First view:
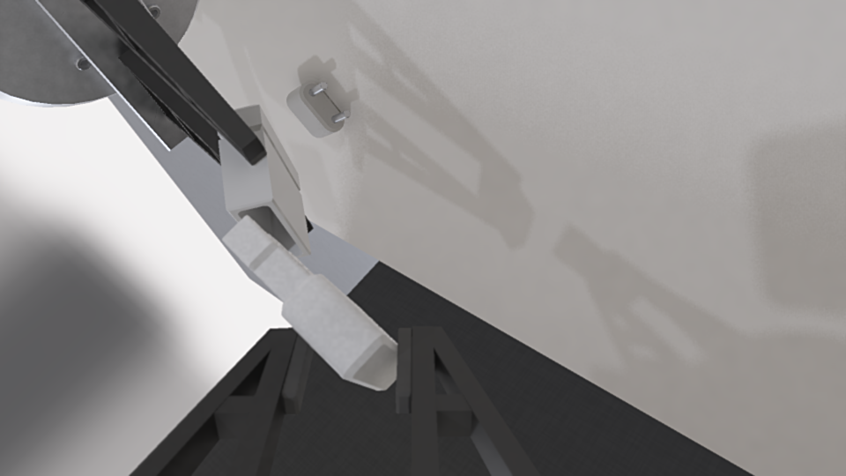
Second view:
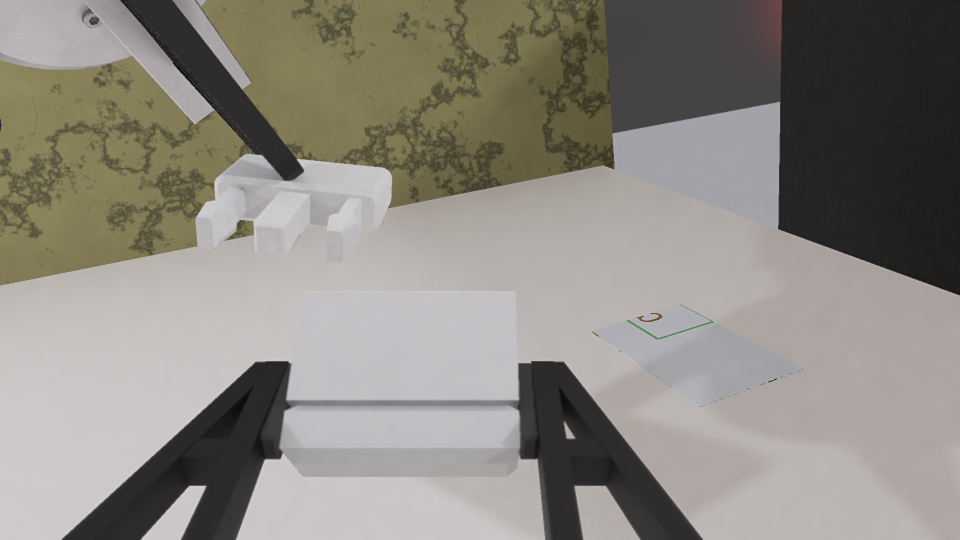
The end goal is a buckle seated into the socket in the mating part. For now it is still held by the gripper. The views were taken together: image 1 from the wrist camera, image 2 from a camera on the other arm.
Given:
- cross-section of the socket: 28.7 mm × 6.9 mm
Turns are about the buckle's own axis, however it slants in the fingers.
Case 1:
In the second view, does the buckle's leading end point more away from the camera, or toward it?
toward
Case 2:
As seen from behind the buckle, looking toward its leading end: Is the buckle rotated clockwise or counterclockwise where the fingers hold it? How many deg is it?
10° counterclockwise
